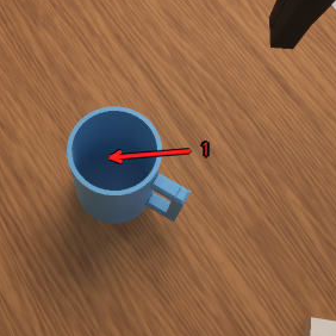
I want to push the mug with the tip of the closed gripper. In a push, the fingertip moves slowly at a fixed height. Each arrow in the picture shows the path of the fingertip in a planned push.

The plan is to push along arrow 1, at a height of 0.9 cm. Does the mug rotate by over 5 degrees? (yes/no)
yes
